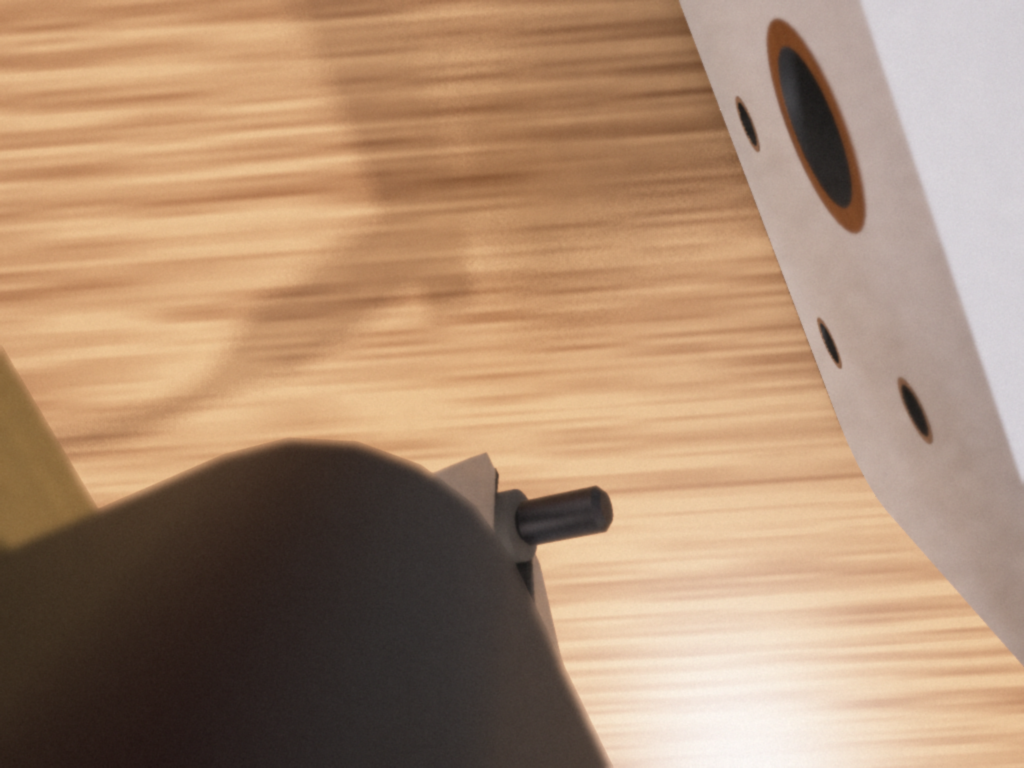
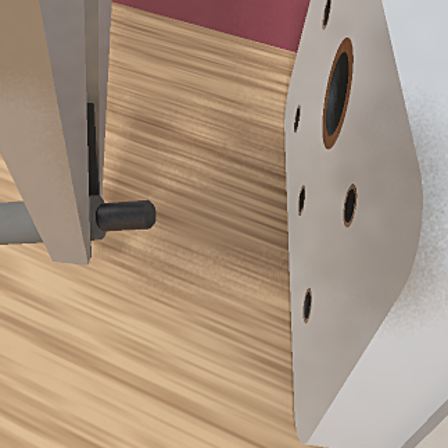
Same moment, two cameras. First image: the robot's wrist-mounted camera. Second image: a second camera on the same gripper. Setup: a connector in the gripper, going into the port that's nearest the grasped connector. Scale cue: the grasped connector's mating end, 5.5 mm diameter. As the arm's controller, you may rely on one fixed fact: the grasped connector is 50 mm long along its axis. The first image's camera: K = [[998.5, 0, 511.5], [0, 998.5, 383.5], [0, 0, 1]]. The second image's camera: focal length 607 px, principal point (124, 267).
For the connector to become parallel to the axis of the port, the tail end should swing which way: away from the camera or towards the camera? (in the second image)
Towards
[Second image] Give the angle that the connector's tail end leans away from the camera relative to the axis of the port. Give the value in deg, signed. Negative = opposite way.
15
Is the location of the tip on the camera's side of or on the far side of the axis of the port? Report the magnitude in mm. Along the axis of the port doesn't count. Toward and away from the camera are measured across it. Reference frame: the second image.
5.1 mm to the far side
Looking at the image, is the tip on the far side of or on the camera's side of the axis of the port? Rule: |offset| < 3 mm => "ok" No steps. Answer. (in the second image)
Far side
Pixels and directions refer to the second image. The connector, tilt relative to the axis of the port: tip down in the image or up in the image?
Up
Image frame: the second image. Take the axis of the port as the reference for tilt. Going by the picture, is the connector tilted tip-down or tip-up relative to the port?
tip-up
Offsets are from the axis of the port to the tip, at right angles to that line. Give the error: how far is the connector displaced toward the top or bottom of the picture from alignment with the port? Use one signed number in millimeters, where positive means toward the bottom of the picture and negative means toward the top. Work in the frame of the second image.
+5.0 mm
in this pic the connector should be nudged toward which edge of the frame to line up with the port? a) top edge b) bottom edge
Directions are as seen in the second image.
a
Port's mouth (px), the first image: (915, 410)
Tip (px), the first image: (606, 507)
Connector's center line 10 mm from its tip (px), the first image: (529, 523)
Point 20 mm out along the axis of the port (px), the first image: (734, 482)
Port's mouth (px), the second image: (349, 205)
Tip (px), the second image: (153, 214)
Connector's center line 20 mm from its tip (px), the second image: (57, 220)
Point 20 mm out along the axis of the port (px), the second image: (234, 194)
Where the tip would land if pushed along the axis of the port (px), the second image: (338, 232)
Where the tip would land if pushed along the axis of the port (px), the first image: (891, 392)
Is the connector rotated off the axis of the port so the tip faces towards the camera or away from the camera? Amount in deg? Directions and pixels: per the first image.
15° towards
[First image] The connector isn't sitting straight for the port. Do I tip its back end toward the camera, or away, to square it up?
Toward
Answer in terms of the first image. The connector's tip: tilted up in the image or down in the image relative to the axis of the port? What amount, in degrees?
10° down
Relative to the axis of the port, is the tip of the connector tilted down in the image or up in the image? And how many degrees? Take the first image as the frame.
10° down
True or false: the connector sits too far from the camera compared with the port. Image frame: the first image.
True
